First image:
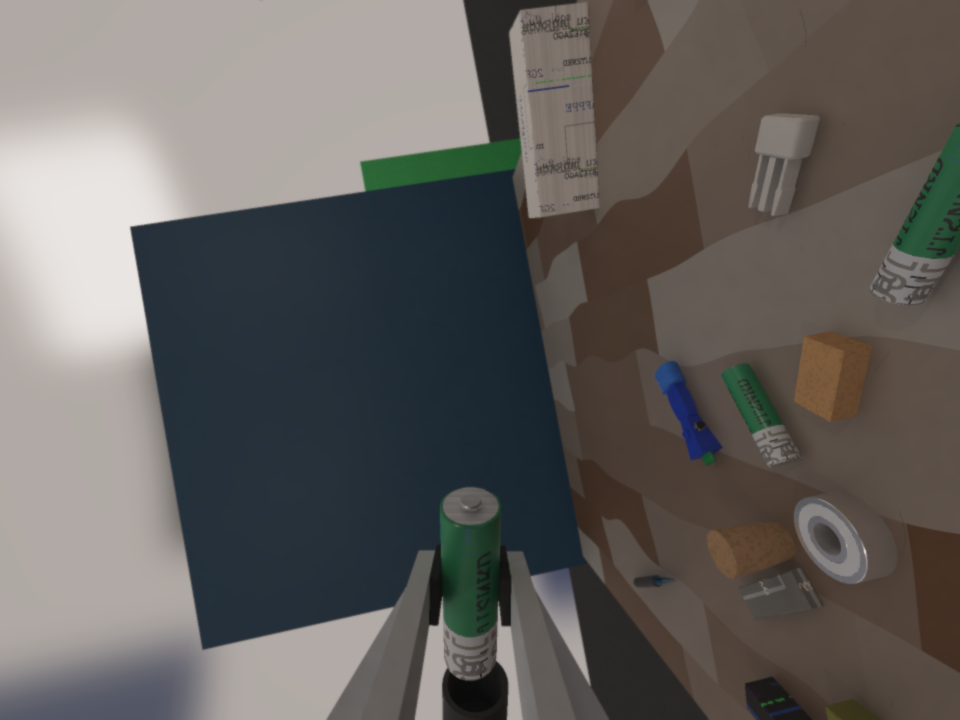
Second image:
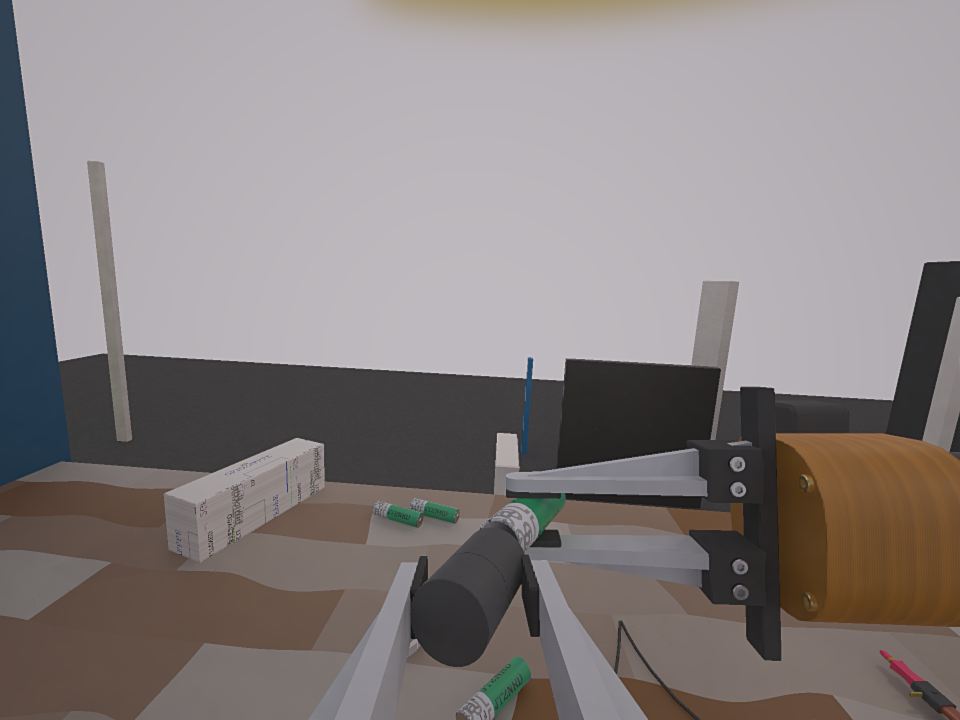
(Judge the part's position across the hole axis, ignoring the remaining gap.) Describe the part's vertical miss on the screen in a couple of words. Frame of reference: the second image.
Too far up
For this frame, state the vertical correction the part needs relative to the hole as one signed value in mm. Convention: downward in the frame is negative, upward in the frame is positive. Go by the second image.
-1 mm
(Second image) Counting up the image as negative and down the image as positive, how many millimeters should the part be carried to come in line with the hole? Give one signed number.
+1 mm
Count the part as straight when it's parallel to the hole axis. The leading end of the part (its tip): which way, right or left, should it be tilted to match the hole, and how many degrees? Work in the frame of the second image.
Right, 5.5°
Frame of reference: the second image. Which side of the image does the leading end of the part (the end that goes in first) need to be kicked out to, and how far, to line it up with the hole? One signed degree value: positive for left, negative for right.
-5.5°
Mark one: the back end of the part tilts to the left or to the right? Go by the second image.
right
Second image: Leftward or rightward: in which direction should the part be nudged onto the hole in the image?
Rightward
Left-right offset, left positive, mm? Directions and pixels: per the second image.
1 mm
